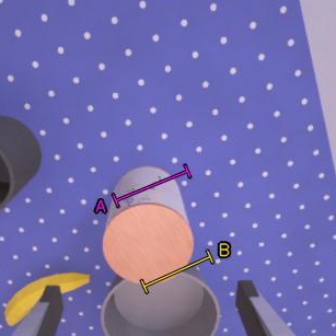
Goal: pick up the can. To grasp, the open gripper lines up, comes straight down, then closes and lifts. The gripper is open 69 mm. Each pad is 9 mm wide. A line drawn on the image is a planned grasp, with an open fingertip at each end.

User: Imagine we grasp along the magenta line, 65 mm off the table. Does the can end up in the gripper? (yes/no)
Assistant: no
